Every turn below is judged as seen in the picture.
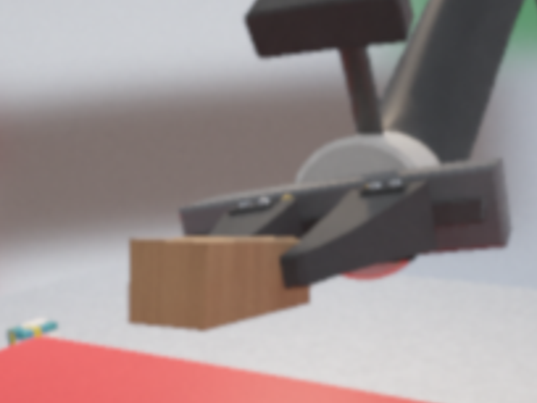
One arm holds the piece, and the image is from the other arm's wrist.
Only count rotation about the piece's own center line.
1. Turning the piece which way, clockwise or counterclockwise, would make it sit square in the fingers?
Counterclockwise
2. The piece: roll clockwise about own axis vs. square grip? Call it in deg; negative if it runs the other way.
10
